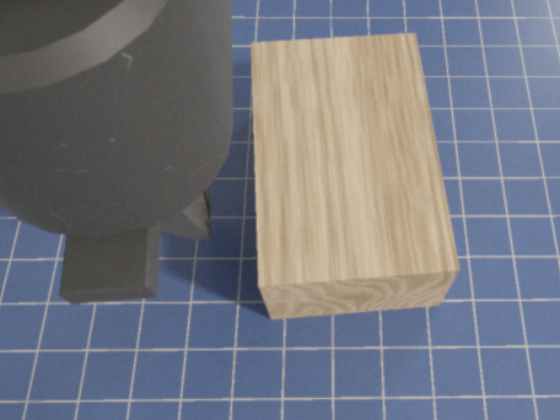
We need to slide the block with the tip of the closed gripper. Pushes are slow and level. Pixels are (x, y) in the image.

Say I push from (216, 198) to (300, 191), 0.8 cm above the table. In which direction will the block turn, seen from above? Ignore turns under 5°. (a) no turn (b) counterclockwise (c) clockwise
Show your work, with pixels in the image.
In the image, it goes mostly right.
The center of mass is at (344, 173). Projected to the push's height, it's at (344, 187).
The push's line passes through the center of mass.
Pushing right, through the center of mass, slides it with almost no turn.
Answer: a
